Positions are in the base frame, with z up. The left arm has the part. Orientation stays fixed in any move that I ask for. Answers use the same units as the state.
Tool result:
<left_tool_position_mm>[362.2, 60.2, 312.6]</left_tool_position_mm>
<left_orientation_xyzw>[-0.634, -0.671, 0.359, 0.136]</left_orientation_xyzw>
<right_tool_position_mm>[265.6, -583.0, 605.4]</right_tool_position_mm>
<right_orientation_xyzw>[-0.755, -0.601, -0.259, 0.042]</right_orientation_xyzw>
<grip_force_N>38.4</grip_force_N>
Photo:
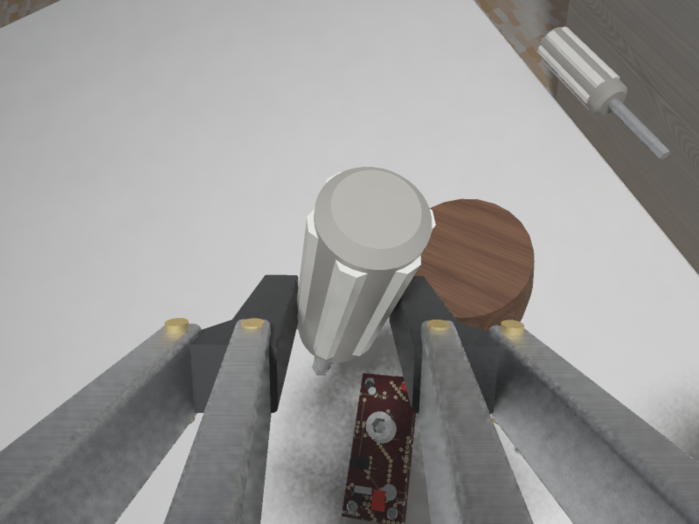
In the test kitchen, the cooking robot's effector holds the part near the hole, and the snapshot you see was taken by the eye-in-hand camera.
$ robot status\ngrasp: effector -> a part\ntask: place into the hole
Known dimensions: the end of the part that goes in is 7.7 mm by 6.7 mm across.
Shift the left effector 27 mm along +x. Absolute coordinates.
[389.2, 60.2, 312.6]
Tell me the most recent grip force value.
38.4 N
